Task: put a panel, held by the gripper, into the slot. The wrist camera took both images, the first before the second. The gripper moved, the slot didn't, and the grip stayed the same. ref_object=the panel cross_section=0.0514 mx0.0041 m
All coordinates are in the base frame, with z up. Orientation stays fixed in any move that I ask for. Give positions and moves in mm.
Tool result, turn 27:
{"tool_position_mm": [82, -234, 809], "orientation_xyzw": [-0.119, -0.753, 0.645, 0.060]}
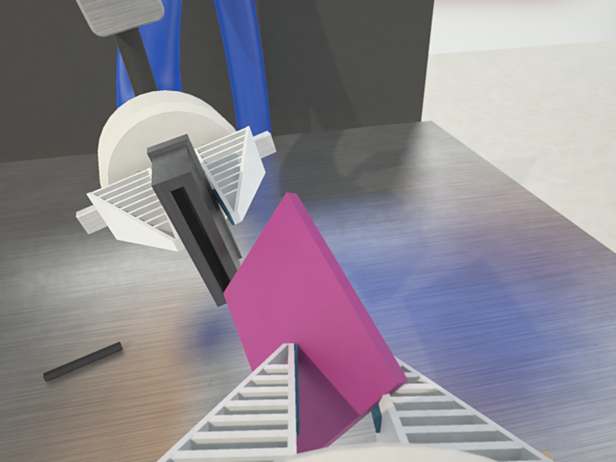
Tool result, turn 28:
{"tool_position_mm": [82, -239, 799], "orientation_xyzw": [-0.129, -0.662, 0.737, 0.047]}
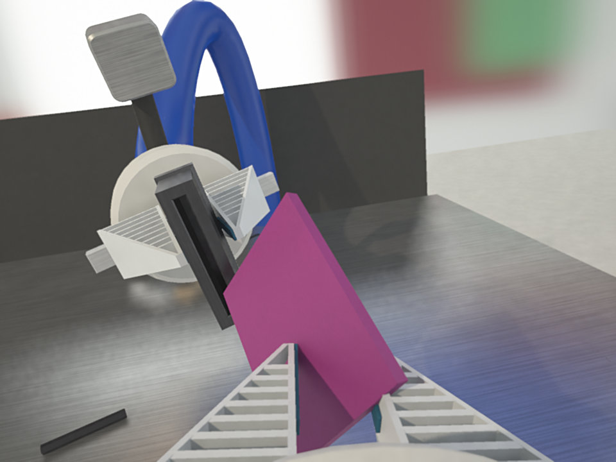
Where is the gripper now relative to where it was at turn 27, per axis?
[0, -5, -10]
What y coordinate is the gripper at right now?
-239 mm
